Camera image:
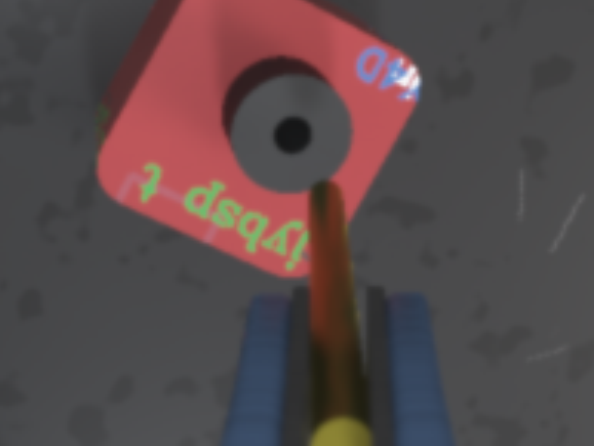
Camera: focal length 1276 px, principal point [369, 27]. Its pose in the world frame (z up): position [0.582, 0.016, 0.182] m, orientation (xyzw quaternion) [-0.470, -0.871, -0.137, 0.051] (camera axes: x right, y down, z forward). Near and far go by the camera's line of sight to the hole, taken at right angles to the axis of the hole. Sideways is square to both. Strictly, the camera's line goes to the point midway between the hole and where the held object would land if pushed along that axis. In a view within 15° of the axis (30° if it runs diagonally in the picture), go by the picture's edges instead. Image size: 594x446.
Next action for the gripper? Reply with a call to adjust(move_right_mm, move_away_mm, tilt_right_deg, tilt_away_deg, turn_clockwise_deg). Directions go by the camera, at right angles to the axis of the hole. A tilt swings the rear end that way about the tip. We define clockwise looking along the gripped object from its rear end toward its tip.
adjust(0.3, -6.2, 6, 8, 0)
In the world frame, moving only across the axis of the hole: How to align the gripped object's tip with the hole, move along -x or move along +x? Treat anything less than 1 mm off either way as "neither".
-x
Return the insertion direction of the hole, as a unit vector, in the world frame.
[0.00, 0.00, -1.00]
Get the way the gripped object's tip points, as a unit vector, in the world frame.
[-0.03, 0.18, -0.98]
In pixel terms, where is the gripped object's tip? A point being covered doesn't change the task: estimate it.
[325, 197]
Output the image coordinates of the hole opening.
[292, 135]
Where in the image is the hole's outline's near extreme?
[283, 119]
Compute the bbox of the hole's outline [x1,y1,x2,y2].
[273, 116, 311, 153]
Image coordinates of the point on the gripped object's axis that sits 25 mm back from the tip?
[330, 261]
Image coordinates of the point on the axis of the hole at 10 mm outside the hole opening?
[306, 158]
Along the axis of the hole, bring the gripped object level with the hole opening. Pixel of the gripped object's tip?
[314, 177]
